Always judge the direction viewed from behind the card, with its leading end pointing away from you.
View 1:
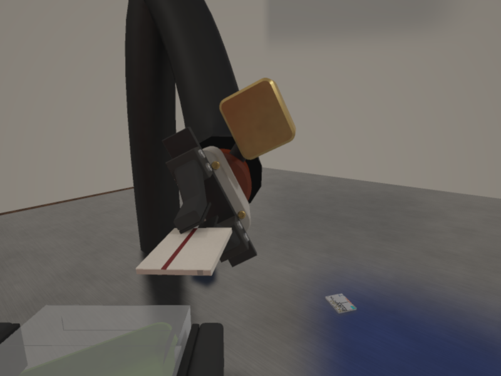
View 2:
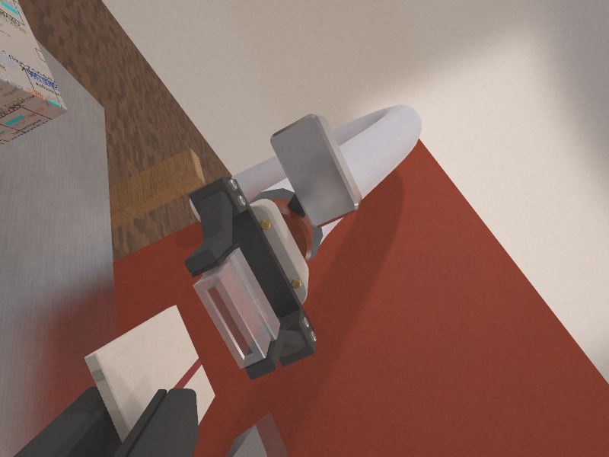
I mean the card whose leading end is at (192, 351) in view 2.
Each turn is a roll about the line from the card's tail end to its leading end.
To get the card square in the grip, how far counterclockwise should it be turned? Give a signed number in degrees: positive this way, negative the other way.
-23

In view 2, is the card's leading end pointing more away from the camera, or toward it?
Away
